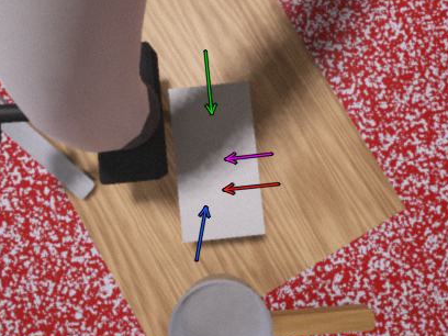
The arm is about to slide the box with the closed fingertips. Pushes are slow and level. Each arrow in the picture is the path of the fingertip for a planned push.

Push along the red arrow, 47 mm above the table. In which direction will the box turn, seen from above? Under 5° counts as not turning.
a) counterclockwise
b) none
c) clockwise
c
